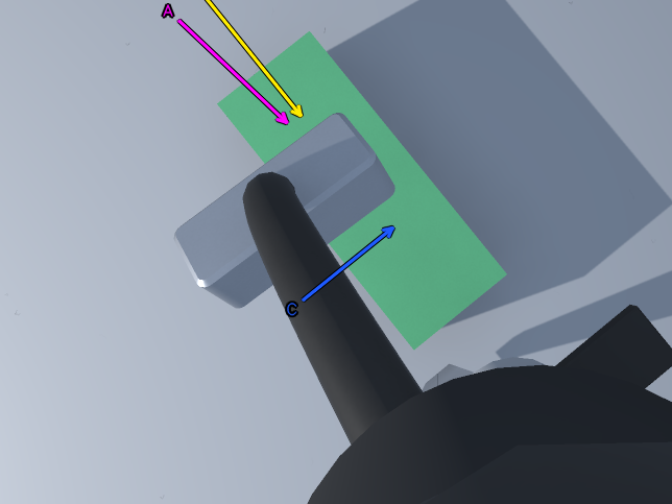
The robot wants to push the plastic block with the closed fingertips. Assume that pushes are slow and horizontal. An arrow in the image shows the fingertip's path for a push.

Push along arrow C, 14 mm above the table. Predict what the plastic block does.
It slides, and turns counterclockwise by about 25° (seen from above).
